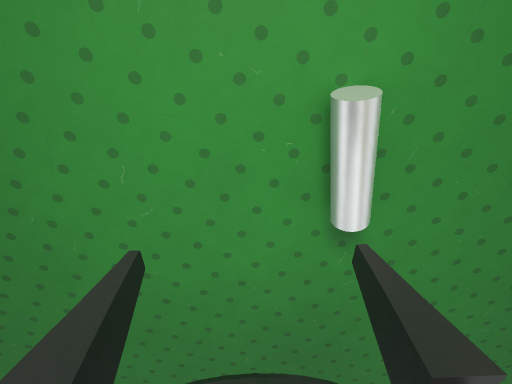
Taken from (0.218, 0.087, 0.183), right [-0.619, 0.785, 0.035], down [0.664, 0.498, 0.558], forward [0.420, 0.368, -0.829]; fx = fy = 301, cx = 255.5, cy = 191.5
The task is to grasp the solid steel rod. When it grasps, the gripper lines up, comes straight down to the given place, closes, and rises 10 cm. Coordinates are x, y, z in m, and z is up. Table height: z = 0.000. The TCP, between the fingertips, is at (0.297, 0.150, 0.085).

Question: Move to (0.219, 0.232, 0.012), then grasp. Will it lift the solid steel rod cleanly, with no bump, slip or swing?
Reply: No
